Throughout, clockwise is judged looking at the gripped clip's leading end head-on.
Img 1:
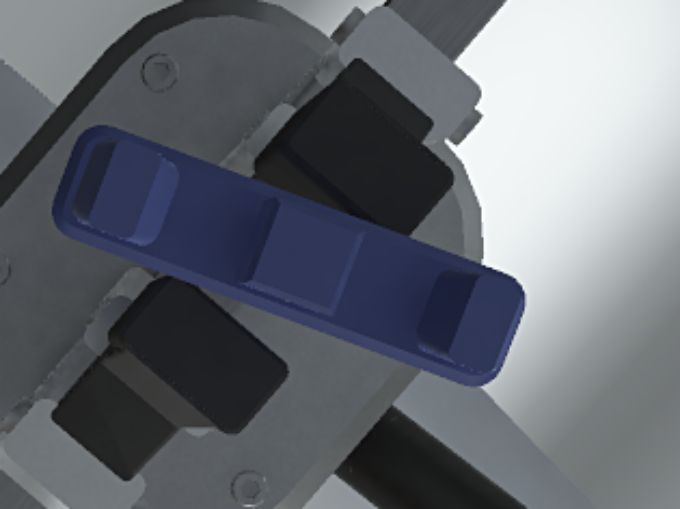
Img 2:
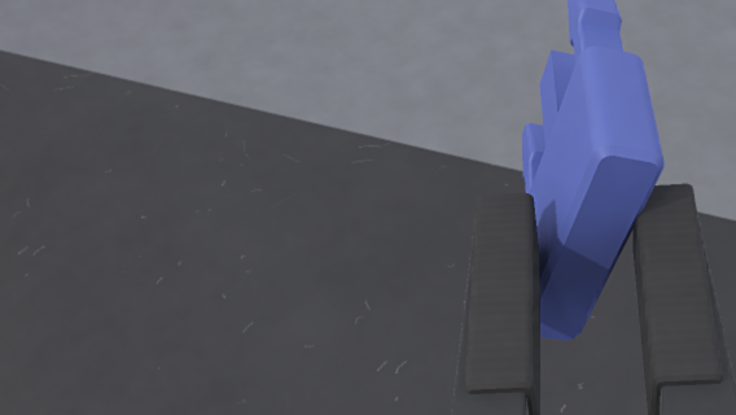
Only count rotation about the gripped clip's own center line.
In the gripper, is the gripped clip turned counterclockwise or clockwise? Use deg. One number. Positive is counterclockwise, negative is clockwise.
20
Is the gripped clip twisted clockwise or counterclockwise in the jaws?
Counterclockwise
